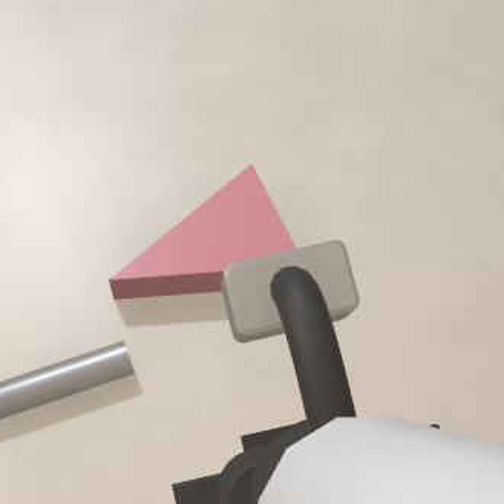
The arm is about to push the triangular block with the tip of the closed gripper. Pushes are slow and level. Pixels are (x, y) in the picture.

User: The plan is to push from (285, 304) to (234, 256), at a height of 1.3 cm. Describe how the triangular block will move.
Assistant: It slides, and turns counterclockwise by about 10° (seen from above).
